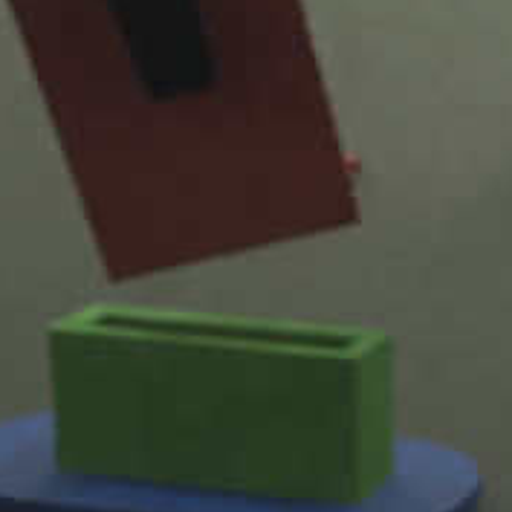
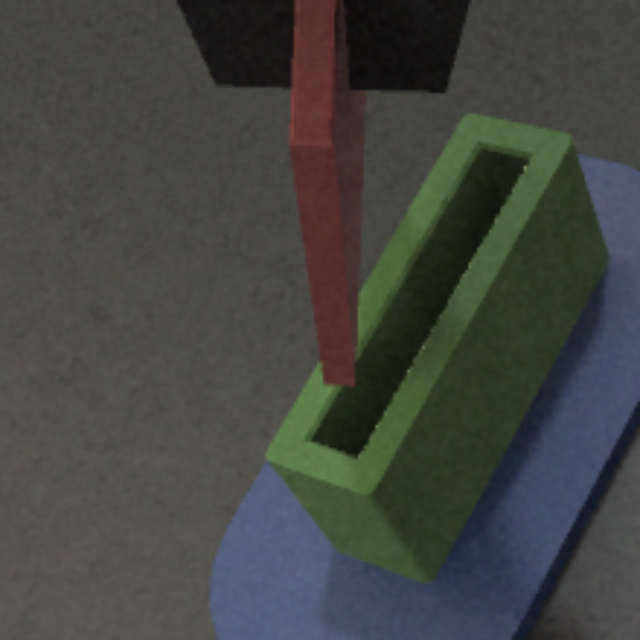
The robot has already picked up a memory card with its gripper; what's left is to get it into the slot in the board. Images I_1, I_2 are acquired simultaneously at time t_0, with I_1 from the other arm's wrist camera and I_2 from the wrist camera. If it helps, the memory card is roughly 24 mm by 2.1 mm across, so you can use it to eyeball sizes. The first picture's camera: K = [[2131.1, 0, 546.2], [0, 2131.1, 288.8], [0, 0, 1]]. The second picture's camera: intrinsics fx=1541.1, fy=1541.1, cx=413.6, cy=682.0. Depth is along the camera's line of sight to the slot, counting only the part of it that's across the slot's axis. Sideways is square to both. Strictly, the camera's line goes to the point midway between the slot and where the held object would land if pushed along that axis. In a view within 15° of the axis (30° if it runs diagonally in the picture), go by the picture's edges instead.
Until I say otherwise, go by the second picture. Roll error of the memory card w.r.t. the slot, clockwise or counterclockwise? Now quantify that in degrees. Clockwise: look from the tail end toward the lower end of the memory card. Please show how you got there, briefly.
Across its lower end, its midline runs from (330, 218) to (361, 219)
Matched to the slot, that would run from (332, 211) to (360, 225)
So it's rolled about 26° counterclockwise
Final answer: 26° counterclockwise
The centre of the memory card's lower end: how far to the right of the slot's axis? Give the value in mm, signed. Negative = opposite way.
-2.1
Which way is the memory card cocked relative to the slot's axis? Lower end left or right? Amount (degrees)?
11° left
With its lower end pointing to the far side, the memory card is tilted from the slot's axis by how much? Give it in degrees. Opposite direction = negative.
20
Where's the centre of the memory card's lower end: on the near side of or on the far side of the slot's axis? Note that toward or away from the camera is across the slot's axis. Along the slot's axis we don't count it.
far side
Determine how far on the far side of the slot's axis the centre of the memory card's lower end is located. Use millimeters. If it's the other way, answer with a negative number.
3.0
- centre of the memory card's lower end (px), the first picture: (236, 248)
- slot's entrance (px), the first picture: (219, 330)
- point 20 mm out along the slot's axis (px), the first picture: (212, 117)
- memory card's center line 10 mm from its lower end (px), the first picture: (207, 158)
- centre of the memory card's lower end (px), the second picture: (346, 218)
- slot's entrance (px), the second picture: (420, 295)
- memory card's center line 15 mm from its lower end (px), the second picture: (336, 100)
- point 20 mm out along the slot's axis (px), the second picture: (319, 93)
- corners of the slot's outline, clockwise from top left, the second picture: (479, 145), (528, 156), (357, 455), (308, 438)
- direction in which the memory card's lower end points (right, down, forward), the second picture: [-0.01, 0.16, 0.99]
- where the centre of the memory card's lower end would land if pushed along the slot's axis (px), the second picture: (379, 281)
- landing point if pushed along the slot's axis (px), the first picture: (238, 320)
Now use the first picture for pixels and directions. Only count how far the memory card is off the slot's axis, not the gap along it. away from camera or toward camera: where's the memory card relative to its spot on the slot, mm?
away from camera, 3.2 mm
